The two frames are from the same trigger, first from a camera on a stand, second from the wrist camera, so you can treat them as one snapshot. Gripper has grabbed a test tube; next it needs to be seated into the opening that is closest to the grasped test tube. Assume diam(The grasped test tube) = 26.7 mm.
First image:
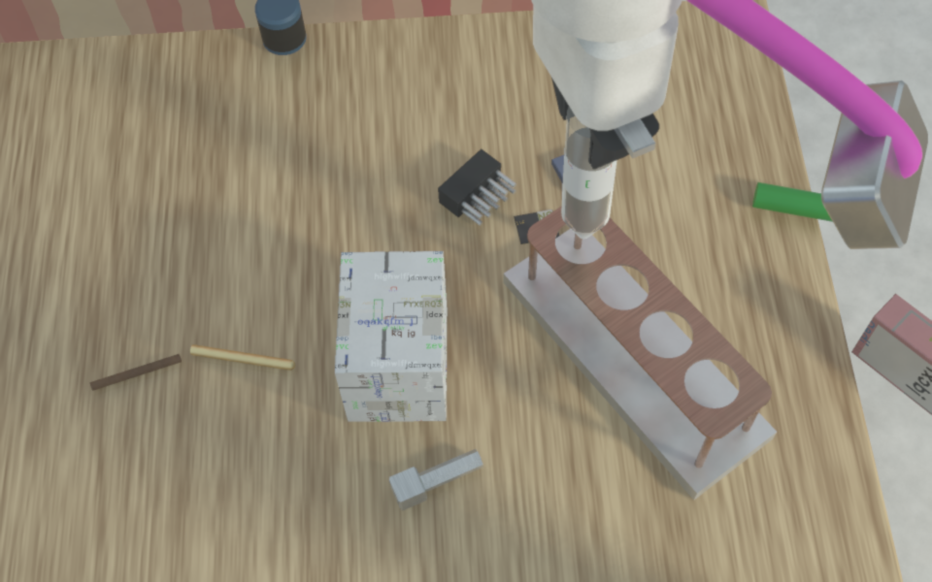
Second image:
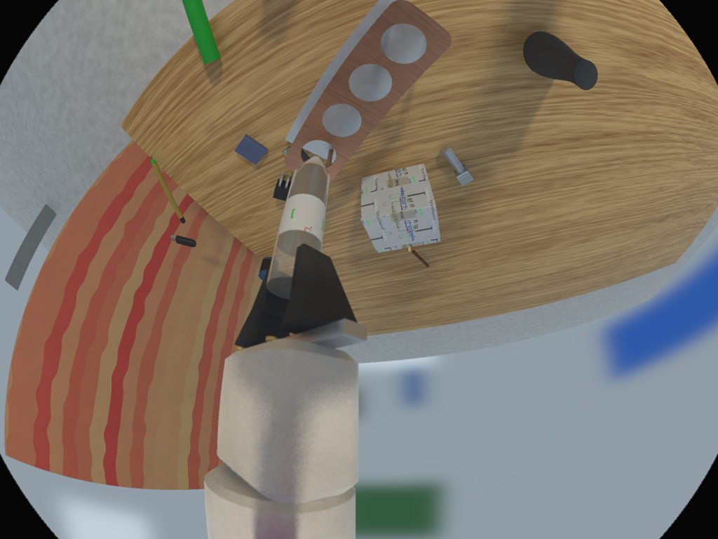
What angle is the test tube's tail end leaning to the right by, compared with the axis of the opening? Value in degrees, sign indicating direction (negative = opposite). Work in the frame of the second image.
1.4
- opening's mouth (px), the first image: (580, 241)
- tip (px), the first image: (583, 233)
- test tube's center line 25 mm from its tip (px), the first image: (585, 210)
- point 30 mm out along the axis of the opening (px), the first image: (584, 214)
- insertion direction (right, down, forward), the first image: [0.02, 0.47, 0.88]
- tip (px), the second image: (315, 159)
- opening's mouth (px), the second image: (318, 155)
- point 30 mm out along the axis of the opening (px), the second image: (312, 176)
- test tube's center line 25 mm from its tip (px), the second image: (311, 178)
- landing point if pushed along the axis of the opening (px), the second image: (317, 154)
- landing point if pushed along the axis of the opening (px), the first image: (582, 240)
